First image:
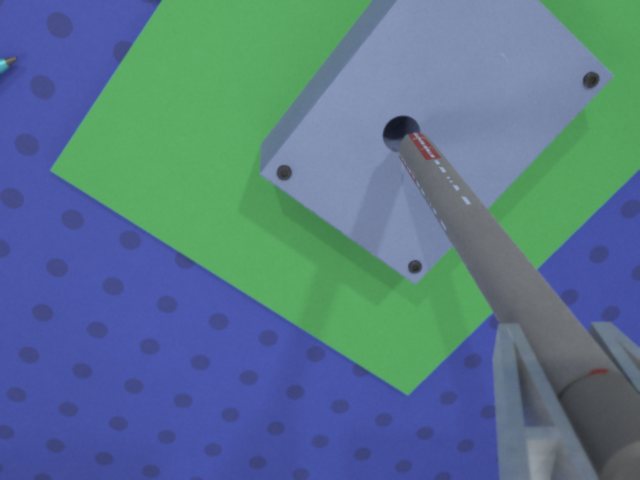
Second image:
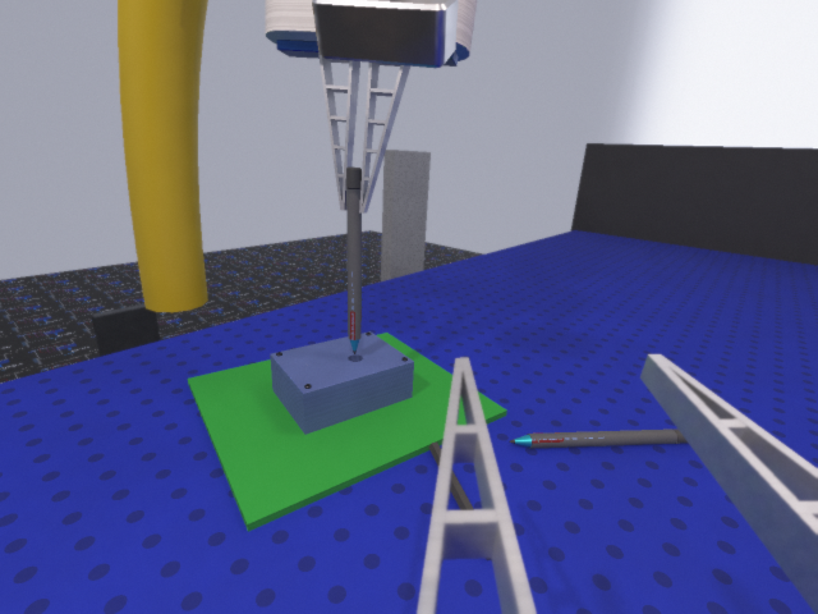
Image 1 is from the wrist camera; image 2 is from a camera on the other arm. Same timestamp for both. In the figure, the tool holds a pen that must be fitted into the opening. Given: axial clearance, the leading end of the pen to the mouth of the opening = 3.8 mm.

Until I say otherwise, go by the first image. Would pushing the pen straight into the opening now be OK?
Yes. It's lined up and straight, so slide it straight in.
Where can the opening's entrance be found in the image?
(401, 134)
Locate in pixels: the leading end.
(405, 136)
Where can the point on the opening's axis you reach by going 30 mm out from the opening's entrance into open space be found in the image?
(422, 166)
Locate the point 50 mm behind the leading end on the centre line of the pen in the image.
(447, 195)
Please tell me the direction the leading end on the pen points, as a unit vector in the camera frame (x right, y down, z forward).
[-0.08, -0.43, 0.90]
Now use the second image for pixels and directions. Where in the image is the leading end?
(354, 354)
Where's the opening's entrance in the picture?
(355, 358)
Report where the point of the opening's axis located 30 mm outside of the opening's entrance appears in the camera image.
(355, 322)
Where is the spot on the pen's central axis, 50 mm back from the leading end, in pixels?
(354, 293)
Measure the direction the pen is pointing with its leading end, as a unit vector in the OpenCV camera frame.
[-0.04, 0.94, 0.34]
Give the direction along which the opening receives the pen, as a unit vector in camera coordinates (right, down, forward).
[-0.05, 0.94, 0.34]
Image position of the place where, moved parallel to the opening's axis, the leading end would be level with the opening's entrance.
(354, 358)
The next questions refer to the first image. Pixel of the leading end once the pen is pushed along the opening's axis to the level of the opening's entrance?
(403, 132)
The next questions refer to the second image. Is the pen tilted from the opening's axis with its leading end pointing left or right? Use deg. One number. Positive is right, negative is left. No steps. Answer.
1
